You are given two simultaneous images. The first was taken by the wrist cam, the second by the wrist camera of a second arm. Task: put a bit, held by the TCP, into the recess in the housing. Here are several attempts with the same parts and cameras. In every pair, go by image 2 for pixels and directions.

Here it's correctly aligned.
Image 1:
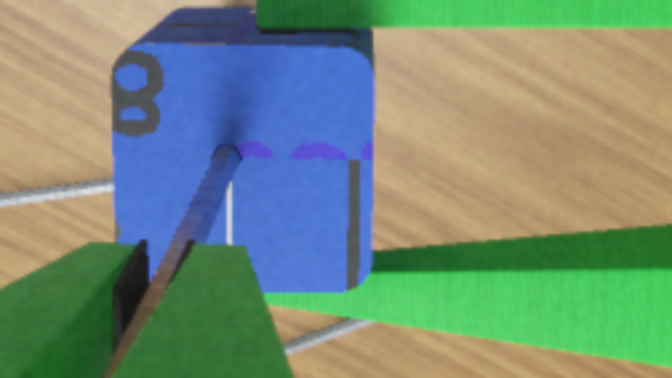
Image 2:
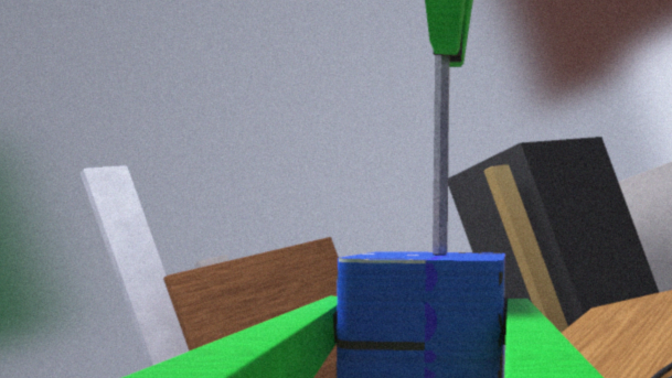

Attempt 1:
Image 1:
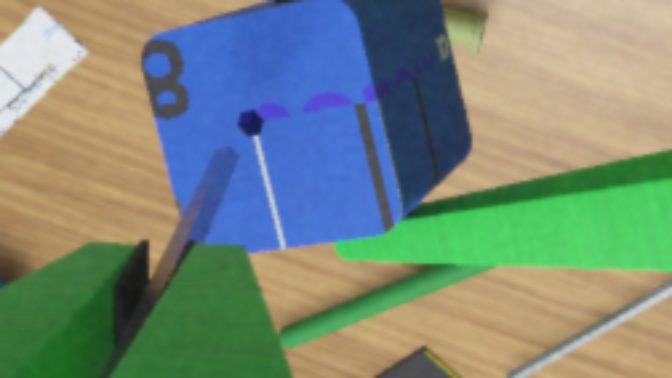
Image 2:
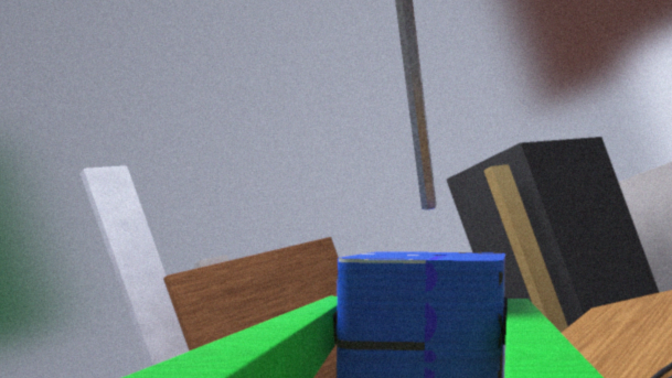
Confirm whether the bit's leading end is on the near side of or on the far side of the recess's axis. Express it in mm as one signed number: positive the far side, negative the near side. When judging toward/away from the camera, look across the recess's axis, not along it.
-0.8

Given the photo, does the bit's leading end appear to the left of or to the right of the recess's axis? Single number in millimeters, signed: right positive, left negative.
-2.9
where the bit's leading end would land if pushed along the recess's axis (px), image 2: (428, 255)
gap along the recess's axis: 12.4 mm

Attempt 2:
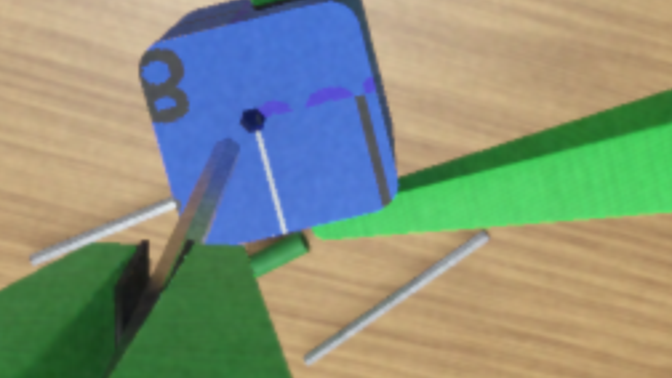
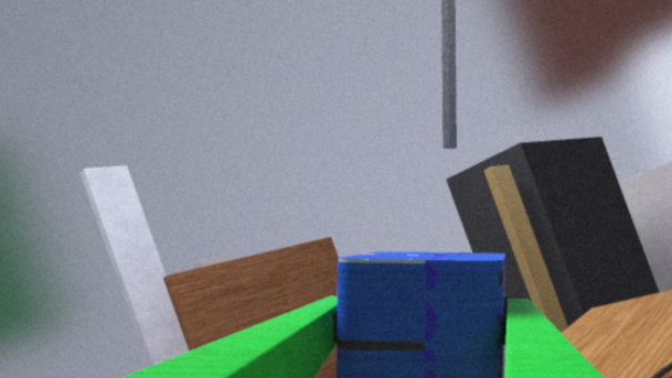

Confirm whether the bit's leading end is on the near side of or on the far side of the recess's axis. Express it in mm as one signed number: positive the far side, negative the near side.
0.1

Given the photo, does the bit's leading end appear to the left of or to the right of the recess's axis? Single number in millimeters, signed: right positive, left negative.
2.3
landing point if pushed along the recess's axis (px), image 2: (448, 255)
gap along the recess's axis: 28.5 mm

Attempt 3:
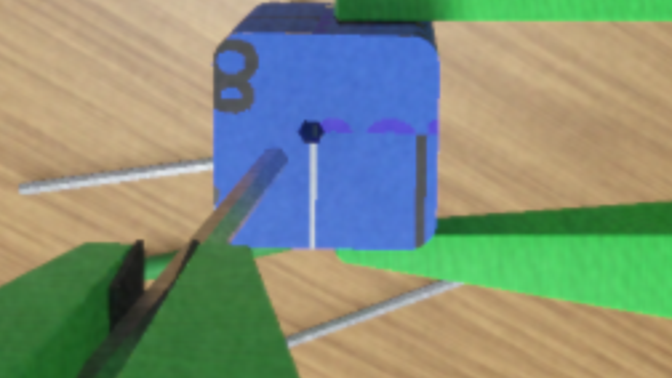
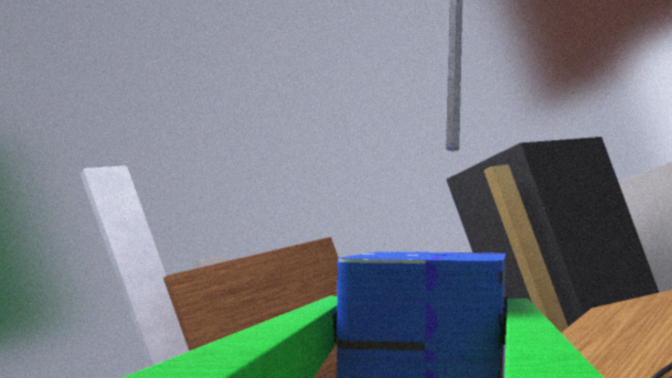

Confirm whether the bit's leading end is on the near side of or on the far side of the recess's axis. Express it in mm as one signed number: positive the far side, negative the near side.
2.8

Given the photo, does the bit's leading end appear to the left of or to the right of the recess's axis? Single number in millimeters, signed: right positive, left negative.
3.0
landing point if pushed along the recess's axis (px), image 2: (451, 254)
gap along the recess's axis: 28.4 mm

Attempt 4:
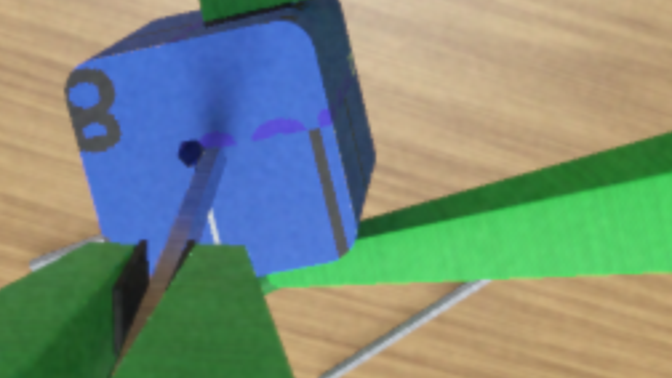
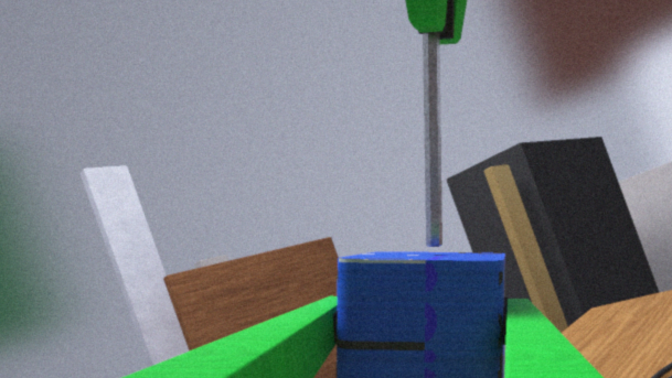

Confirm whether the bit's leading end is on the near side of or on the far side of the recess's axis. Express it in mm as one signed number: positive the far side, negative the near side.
-3.5

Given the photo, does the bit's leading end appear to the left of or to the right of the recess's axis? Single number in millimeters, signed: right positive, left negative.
-1.5
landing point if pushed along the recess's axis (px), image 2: (434, 255)
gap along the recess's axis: 2.5 mm

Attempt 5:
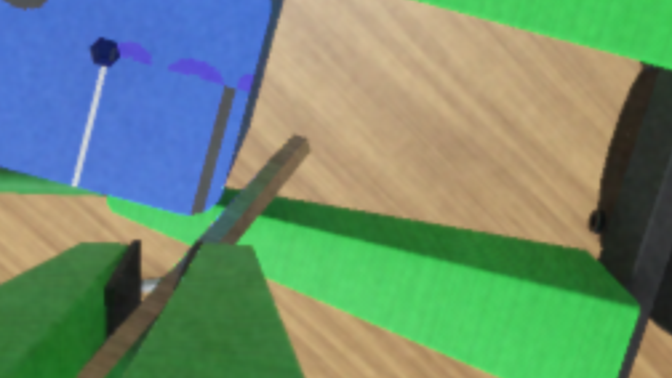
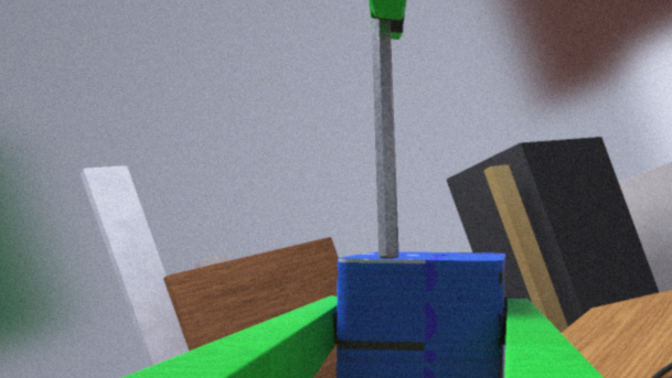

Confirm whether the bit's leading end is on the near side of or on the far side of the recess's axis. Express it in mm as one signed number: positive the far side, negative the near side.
-29.4

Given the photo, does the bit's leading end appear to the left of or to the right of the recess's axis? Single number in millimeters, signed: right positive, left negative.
-11.5
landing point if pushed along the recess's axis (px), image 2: (389, 262)
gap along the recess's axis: 0.9 mm
